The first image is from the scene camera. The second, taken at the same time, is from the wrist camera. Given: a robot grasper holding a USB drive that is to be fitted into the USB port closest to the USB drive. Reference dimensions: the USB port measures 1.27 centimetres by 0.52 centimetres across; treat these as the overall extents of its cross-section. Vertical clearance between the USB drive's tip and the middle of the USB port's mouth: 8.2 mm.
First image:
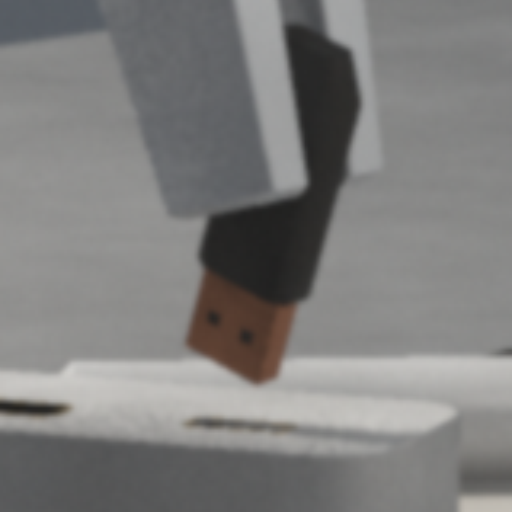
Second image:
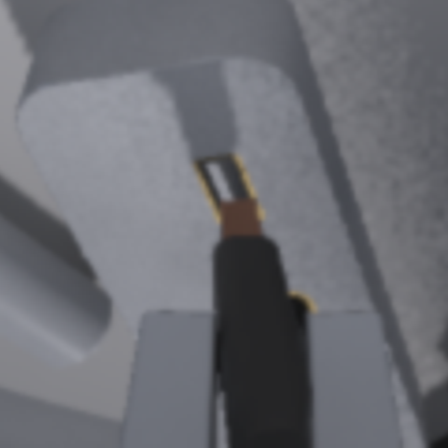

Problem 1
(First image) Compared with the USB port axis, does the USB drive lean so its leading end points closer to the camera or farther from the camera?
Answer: farther

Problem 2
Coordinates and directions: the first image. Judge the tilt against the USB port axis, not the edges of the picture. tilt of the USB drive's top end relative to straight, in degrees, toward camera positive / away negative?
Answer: +17°

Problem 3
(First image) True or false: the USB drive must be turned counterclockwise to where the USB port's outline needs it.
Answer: True

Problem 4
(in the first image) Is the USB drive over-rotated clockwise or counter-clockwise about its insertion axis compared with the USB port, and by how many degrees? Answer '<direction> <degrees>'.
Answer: clockwise 15

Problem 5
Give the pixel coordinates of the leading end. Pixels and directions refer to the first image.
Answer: (230, 362)

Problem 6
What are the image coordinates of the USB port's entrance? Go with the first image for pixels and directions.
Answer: (239, 425)

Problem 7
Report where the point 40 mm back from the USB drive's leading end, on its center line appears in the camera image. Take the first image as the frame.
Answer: (305, 78)

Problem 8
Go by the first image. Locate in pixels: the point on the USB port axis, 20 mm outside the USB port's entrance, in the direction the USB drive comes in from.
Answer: (240, 269)

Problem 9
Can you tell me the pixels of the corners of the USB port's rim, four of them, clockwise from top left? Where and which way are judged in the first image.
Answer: (185, 425), (200, 417), (294, 425), (279, 432)

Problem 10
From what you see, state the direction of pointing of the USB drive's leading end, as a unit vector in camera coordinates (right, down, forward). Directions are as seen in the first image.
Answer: [-0.13, 0.85, 0.51]

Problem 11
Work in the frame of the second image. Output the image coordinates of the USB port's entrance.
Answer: (229, 191)

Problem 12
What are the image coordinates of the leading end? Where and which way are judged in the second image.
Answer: (238, 238)

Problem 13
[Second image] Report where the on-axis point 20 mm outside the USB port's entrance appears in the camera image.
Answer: (224, 308)

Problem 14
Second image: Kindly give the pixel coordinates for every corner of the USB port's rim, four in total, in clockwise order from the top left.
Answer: (195, 162), (235, 156), (261, 218), (223, 224)

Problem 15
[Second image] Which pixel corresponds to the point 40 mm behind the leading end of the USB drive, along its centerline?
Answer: (271, 434)

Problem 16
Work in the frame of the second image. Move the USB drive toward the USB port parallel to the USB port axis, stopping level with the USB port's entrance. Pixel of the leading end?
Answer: (240, 193)

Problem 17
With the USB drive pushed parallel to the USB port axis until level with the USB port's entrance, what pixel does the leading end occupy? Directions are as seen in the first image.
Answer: (230, 426)

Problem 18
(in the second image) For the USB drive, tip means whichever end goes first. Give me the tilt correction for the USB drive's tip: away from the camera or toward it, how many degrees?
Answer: Toward the camera, 20°

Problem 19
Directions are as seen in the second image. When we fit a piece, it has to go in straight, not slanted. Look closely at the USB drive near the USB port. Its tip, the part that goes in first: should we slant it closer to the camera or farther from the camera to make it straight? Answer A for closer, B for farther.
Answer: A
